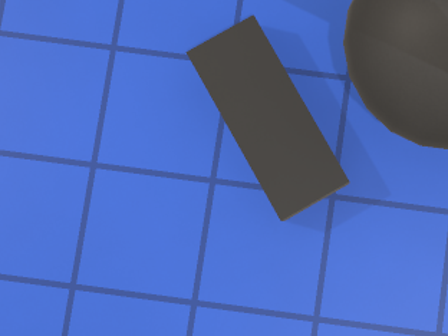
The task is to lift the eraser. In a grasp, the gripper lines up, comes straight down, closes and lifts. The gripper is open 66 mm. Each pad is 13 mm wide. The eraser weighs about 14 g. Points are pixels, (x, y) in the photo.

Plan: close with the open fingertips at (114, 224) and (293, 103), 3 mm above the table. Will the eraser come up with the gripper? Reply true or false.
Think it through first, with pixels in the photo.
Way in: a finger hits the eraser at (285, 79).
Answer: false
